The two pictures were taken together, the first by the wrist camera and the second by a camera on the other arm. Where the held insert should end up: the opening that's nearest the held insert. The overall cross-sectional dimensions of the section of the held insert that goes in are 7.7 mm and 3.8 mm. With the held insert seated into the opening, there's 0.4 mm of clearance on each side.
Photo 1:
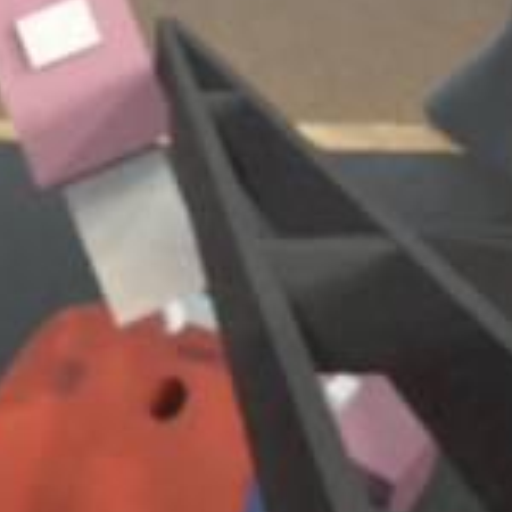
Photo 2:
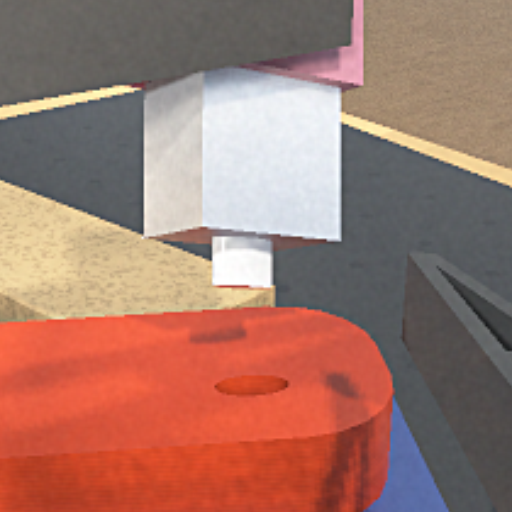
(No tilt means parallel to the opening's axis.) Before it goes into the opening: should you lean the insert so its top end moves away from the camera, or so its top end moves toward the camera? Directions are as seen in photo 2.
toward
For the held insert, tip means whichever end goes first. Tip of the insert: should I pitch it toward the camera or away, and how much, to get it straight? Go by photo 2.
Away, 31°
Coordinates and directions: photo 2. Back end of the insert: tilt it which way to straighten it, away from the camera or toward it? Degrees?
Toward the camera, 31°
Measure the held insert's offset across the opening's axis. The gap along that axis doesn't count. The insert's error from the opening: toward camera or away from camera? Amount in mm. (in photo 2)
Away from camera, 1 mm.
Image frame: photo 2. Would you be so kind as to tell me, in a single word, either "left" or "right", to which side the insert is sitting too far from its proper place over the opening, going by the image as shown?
left
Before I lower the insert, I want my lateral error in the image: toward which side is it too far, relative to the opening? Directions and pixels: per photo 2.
The left.
